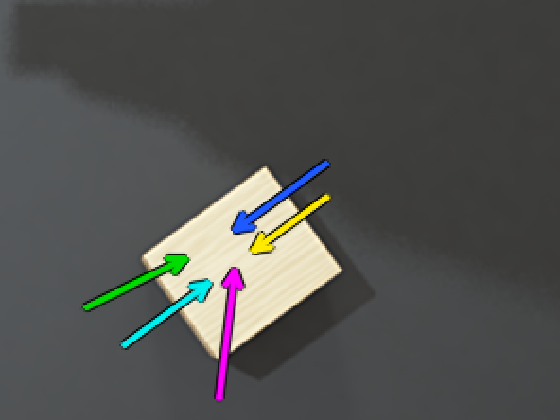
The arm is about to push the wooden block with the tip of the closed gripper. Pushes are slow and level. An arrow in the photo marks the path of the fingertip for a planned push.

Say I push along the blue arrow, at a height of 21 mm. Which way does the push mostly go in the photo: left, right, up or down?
left

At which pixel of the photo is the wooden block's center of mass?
(237, 264)

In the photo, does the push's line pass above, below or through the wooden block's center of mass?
Above it

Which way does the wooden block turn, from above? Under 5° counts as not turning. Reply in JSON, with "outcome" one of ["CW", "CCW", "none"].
{"outcome": "CCW"}
